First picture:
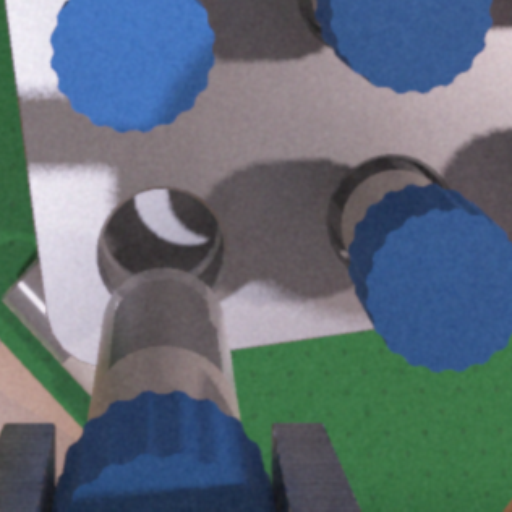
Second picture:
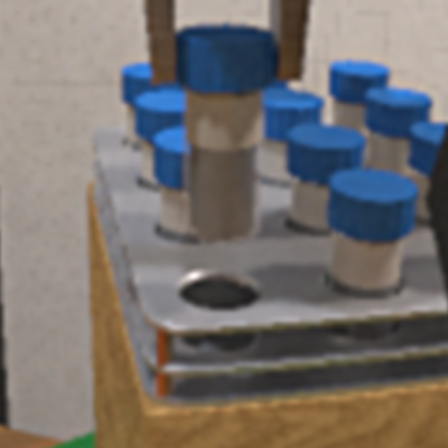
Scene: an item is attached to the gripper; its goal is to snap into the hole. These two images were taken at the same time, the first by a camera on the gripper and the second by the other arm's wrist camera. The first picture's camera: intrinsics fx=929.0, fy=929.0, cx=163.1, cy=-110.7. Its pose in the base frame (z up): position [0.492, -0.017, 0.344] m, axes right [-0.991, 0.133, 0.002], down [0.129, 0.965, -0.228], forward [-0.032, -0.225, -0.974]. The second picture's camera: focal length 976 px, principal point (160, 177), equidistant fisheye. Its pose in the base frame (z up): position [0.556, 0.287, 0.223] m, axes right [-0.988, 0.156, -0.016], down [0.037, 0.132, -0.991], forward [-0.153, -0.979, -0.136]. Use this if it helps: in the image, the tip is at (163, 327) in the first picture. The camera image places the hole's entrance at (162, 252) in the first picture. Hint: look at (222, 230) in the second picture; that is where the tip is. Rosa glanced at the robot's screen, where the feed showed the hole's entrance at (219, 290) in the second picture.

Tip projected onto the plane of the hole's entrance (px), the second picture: (218, 297)
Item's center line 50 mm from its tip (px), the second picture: (223, 61)
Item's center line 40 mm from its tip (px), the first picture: (163, 472)
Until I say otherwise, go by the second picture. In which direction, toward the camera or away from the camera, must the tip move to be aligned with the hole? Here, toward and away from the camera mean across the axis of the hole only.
Away
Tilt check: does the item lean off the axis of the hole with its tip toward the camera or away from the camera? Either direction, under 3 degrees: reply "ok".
ok
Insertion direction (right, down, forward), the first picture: [-0.03, 0.00, 1.00]
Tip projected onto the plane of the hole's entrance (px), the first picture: (160, 275)
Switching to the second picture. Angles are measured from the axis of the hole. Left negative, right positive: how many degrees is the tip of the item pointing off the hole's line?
2°
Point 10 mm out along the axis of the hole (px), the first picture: (164, 273)
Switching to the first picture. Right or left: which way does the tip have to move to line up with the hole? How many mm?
Right, 1 mm
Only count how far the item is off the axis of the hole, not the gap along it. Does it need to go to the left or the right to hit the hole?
right
